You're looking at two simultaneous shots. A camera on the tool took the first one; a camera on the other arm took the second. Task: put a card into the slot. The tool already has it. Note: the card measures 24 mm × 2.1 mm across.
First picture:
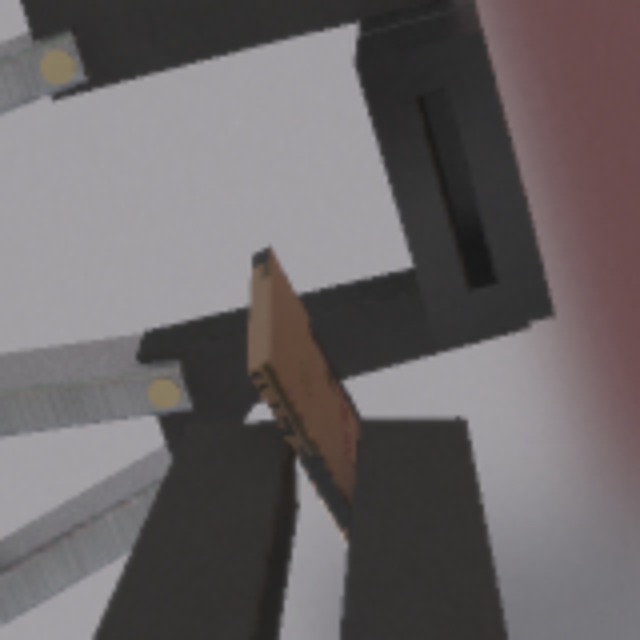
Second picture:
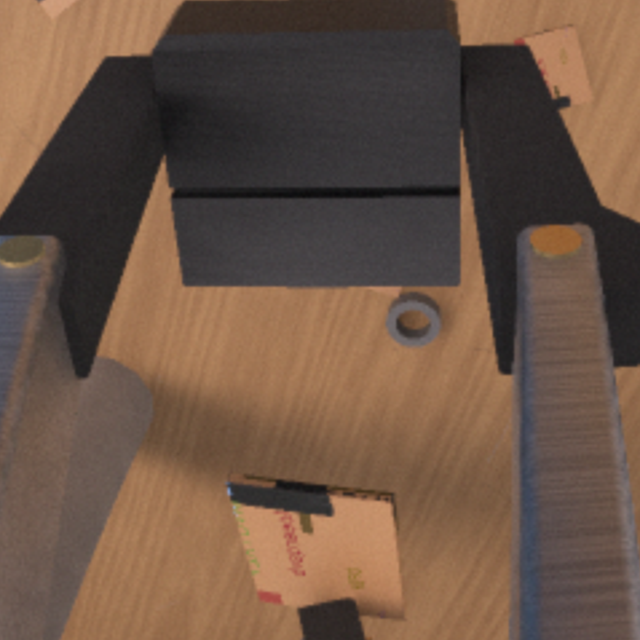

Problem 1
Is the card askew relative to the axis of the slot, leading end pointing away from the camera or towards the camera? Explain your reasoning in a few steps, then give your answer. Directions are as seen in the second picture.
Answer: Leading end at (308, 487)
20 mm back along its center line: (324, 566)
If it were straight, that would be at (318, 575)
The difference has a component of 7.7 px away from the camera
At about 4.87 px/mm, that's 7.7 / 4.87 = 1.6 mm
Its tail end leans asin(1.6 / 20) = 5° that way, so its leading end points towards the camera
Answer: Towards
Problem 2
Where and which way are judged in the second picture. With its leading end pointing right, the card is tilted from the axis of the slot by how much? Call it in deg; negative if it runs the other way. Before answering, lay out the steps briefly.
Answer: Leading end at (308, 487)
20 mm back along its center line: (324, 566)
If it were straight, that would be at (318, 575)
The difference has a component of 7.1 px right
At about 6.55 px/mm, that's 7.1 / 6.55 = 1.1 mm
Its tail end leans asin(1.1 / 20) = 3° that way, so its leading end points left
Answer: -3
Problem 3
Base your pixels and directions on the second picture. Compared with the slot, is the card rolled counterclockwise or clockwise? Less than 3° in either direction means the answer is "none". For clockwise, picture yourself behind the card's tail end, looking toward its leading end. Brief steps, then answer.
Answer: Across its leading end, its midline runs from (228, 477) to (392, 497)
Matched to the slot, that would run from (225, 488) to (394, 486)
So it's rolled about 10° counterclockwise
Answer: Counterclockwise
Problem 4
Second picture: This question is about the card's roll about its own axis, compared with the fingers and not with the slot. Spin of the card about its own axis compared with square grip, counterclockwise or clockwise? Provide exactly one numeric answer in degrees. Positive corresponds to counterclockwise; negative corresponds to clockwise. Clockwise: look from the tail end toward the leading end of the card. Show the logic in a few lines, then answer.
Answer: Across its leading end, its midline runs from (228, 477) to (392, 497)
Square in the fingers, that would run from (225, 503) to (392, 470)
So it's rolled about 24° counterclockwise
Answer: 24
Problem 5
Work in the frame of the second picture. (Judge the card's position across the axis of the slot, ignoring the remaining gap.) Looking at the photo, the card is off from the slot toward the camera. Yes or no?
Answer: Yes
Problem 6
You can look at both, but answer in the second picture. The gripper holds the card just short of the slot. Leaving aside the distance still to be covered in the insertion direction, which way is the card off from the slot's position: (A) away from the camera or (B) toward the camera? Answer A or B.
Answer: B
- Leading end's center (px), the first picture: (314, 348)
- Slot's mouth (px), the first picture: (458, 194)
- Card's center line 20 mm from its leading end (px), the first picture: (319, 425)
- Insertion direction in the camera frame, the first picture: [-0.03, -0.47, 0.88]
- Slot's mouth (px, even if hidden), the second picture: (324, 255)
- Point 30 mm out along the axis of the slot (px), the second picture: (335, 415)
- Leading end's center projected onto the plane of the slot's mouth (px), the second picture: (293, 331)
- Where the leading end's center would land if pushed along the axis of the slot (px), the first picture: (325, 250)
